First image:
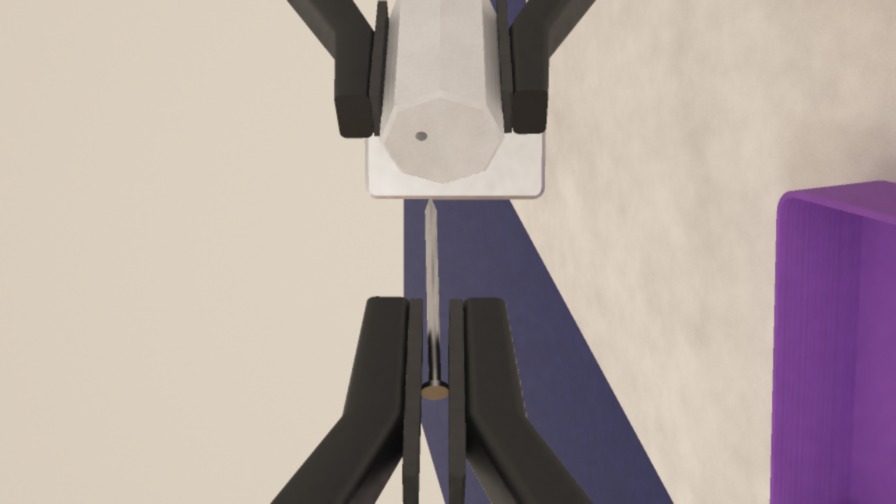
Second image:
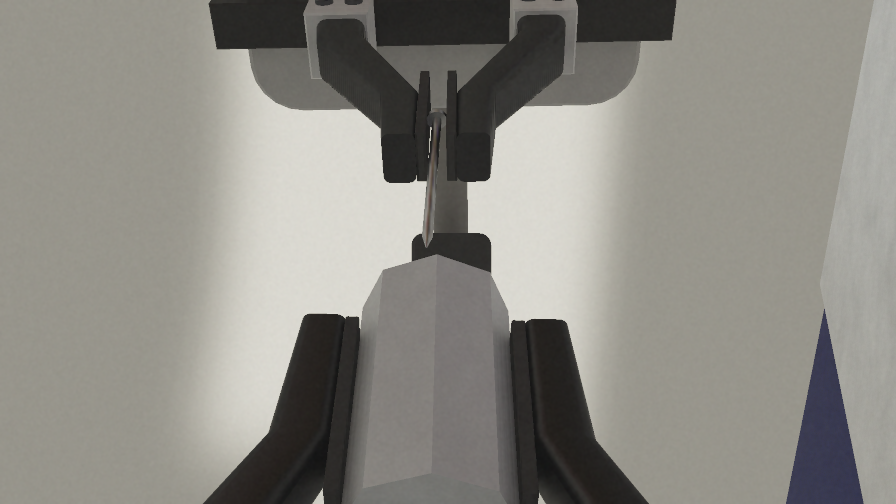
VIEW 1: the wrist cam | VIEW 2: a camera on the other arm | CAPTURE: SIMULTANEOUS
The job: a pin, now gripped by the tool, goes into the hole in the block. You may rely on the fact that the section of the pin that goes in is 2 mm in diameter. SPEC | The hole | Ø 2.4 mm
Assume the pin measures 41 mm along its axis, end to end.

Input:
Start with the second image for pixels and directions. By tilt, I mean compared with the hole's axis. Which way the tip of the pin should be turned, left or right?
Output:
It should be turned to the right.
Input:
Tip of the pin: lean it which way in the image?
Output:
Right
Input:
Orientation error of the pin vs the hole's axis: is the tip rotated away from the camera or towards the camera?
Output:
Away
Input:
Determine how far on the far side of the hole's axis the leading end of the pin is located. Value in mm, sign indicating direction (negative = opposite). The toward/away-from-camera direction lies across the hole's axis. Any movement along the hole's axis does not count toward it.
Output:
-1.6
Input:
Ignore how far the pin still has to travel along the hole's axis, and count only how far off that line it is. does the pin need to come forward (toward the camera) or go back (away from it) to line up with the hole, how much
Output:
back, 1.6 mm
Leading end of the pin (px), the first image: (430, 198)
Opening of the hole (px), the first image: (421, 136)
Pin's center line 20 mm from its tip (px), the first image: (432, 285)
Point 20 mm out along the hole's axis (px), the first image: (418, 210)
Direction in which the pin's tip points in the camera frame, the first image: [-0.03, -0.78, 0.62]
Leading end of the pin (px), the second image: (426, 247)
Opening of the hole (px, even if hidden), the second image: (412, 312)
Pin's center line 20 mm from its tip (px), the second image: (432, 178)
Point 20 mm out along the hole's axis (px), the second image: (416, 237)
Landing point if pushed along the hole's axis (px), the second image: (424, 306)
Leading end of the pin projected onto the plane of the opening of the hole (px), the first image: (431, 141)
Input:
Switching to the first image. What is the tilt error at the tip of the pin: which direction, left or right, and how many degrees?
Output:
Left, 2°
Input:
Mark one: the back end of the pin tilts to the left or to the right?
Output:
right
